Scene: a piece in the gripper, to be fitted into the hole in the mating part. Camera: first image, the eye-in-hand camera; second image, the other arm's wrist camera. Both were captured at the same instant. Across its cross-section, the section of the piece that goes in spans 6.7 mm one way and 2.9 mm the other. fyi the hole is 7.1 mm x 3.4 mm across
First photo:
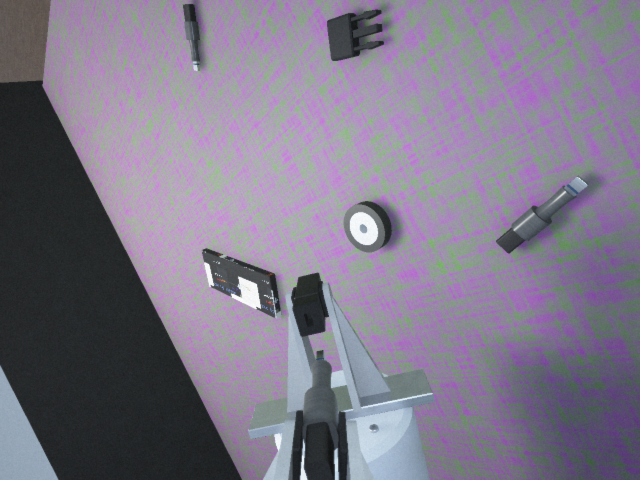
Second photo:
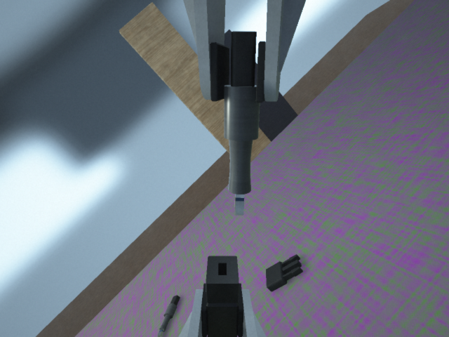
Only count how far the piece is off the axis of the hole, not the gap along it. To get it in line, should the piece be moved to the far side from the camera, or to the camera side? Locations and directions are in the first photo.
To the camera side, 2 mm.

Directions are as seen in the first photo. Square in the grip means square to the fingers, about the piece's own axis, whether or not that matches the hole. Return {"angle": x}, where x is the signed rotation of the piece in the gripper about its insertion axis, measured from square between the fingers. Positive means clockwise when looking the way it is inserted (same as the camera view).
{"angle": -14}

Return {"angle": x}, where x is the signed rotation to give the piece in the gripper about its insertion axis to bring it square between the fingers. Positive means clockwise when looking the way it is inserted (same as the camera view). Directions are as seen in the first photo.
{"angle": 14}

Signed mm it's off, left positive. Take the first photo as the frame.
-7 mm

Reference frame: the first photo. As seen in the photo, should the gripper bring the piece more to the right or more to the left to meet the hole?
It should bring it more to the left.

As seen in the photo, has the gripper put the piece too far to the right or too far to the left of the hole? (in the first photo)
It has put it too far to the right.
